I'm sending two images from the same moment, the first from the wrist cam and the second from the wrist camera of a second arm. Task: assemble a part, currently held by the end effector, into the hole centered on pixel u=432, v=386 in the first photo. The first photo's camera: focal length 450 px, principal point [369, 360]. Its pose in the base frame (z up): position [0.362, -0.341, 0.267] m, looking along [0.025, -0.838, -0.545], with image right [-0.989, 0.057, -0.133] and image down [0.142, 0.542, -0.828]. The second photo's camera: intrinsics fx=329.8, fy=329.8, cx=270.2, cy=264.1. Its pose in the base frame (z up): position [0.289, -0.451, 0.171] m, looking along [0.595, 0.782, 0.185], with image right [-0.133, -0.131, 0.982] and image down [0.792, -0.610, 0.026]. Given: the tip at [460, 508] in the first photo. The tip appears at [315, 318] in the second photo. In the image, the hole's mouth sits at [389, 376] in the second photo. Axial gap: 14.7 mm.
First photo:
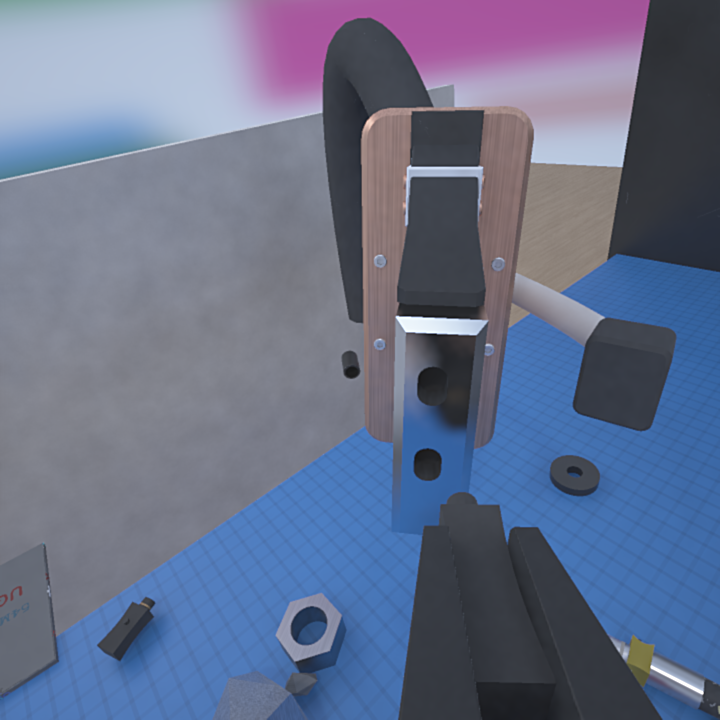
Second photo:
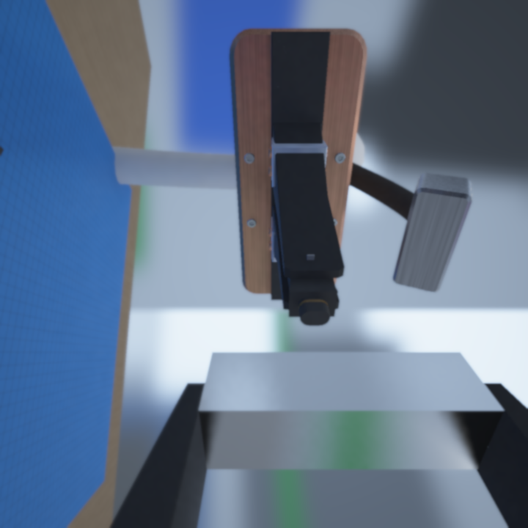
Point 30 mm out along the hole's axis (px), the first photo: [428, 493]
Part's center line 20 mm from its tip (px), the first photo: [483, 615]
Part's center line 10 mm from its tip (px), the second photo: [310, 295]
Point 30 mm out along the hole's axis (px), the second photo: [359, 305]
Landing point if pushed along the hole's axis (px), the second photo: [323, 357]
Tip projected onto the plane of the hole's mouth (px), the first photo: [457, 457]
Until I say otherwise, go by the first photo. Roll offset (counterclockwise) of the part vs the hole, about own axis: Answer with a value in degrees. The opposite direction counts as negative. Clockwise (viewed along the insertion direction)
0.0
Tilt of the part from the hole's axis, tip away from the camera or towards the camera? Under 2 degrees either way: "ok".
ok
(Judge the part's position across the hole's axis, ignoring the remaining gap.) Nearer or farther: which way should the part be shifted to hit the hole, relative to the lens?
Nearer
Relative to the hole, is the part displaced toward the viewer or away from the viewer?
Away from the viewer
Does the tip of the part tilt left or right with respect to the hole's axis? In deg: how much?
6.6 degrees left
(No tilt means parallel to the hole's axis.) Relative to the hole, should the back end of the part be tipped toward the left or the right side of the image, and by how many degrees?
Toward the left side, 6.6 degrees
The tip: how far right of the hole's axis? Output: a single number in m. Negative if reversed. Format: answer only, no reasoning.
0.0047
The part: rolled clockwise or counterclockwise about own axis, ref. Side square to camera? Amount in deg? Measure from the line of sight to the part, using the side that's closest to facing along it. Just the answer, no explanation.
13.7 degrees clockwise
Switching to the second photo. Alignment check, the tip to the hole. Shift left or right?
Right
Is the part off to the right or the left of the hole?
It's off to the left.
